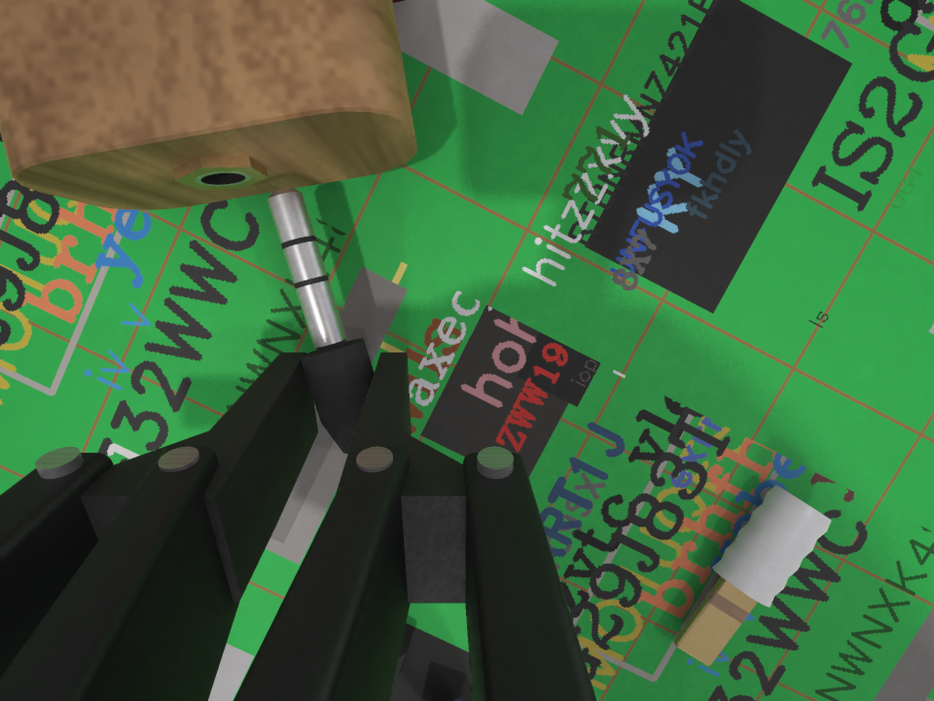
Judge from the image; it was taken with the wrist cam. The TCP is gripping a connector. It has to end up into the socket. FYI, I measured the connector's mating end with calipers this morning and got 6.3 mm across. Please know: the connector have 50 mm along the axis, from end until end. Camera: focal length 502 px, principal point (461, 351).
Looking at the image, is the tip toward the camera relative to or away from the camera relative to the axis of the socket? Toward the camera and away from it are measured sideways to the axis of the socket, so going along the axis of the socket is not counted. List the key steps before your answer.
Tip at (283, 191), socket at (223, 178)
Gap along the axis ≈ 1.4 mm
Pushed straight in, it lands at (281, 184)
Its miss has a component of 9.7 px away from the camera
Scale that way ≈ 1.58 px/mm
Offset = 9.7 / 1.58 = 6.1 mm
Answer: away

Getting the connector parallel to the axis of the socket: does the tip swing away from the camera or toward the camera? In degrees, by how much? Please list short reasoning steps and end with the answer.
If it were straight, the connector would be seen about 76° from end-on
It's seen about 78° from end-on
Its tail end leans 78 - 76 = 2° away from the camera, so its tip points toward the camera
Answer: 2° away

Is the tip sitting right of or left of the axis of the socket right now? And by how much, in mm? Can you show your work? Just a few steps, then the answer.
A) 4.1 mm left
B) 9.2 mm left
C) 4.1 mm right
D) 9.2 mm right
Tip at (283, 191), socket at (223, 178)
Gap along the axis ≈ 1.4 mm
Pushed straight in, it lands at (281, 184)
Its miss has a component of 56.1 px right
Scale that way ≈ 6.09 px/mm
Offset = 56.1 / 6.09 = 9.2 mm
Answer: D

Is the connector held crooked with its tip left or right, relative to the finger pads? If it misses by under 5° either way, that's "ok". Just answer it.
left
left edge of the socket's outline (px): (201, 180)
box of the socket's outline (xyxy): [200, 172, 245, 184]
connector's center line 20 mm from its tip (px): (316, 297)
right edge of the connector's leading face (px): (295, 189)
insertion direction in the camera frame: [-0.16, -0.98, -0.11]
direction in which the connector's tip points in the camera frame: [-0.26, -0.95, -0.16]
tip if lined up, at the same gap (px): (225, 187)
